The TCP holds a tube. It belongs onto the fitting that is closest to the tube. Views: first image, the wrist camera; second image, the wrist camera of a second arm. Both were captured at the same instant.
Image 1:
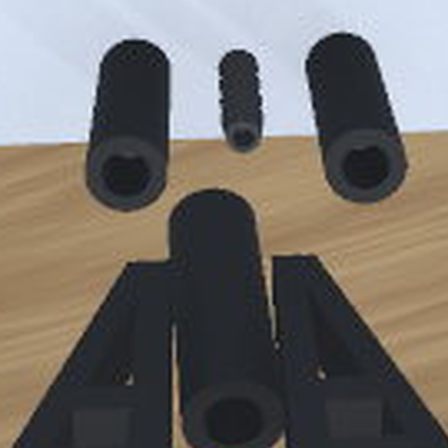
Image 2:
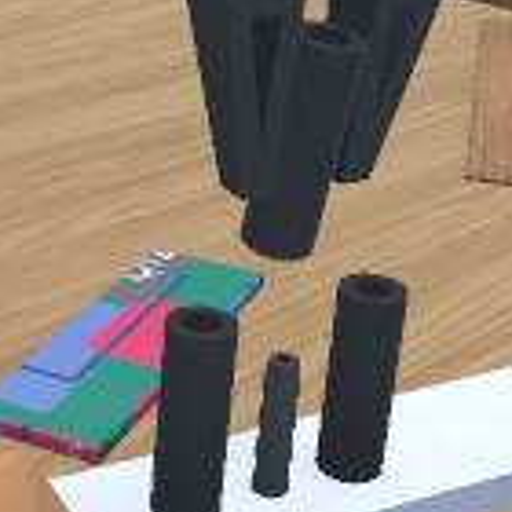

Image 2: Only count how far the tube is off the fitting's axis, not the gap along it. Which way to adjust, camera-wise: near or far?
Far.
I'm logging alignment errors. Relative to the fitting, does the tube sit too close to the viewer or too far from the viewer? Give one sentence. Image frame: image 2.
It sits too close to the viewer.
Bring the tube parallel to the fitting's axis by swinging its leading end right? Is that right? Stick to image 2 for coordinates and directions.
yes
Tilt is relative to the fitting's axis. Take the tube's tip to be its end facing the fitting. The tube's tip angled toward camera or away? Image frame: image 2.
away
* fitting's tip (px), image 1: (243, 137)
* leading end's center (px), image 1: (211, 223)
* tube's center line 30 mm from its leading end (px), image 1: (232, 410)
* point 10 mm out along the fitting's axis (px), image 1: (246, 174)
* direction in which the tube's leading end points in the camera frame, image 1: [-0.07, -0.40, 0.92]
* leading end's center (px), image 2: (275, 242)
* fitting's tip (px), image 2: (284, 359)
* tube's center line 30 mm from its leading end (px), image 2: (325, 46)
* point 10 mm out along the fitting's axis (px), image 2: (291, 298)
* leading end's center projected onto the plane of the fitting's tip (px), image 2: (262, 367)
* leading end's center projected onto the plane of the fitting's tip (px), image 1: (209, 145)
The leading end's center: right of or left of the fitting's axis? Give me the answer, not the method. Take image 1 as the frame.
left
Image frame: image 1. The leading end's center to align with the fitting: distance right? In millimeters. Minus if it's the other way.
5
